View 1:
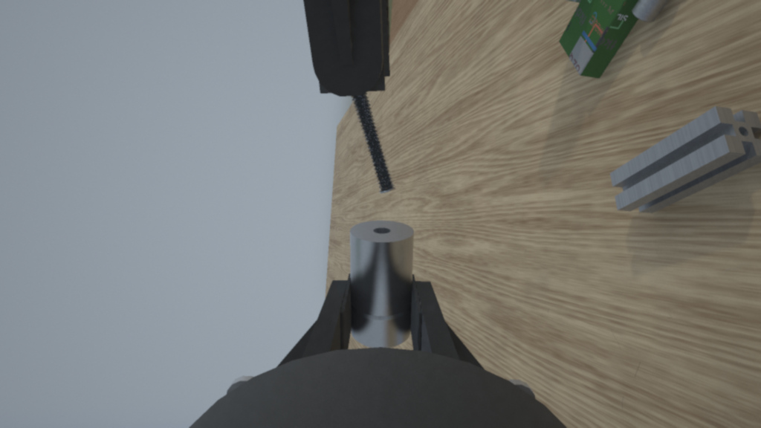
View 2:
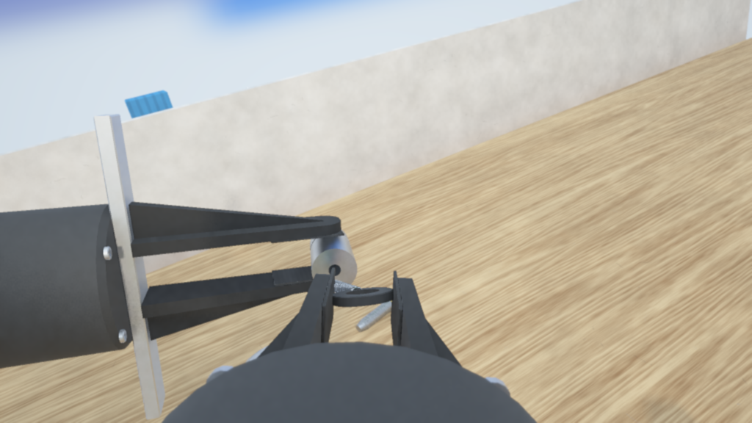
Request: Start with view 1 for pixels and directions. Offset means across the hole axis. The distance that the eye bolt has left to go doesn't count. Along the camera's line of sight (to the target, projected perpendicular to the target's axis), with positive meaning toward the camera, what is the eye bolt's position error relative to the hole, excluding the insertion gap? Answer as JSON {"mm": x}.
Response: {"mm": 1}

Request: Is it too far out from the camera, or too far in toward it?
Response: Too far in toward the camera, 1 mm.

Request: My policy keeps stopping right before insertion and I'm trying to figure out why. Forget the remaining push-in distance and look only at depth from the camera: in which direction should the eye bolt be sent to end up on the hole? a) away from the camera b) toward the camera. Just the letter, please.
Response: a

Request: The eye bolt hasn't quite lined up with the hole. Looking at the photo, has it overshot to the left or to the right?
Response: It has overshot to the right.

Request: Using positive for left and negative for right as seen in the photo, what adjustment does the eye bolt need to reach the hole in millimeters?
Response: +2 mm

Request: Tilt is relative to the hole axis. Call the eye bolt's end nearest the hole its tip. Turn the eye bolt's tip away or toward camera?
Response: away

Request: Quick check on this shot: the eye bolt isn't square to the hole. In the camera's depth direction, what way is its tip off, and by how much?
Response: Toward the camera, 10°

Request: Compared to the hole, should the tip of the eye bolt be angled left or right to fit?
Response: Left.
